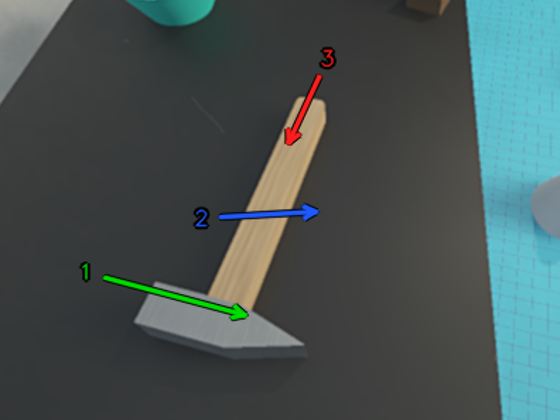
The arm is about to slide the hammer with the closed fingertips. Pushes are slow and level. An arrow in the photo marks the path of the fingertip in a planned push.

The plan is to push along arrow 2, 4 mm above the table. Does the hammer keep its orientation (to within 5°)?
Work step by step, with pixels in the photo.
The push goes from (220, 217) to (315, 211).
In the photo, it goes mostly right.
The center of mass is at (220, 309). Projected to the push's height, it's at (223, 313).
The push's line passes above the center of mass.
Pushing right, above the center of mass, turns it clockwise.
Answer: No.
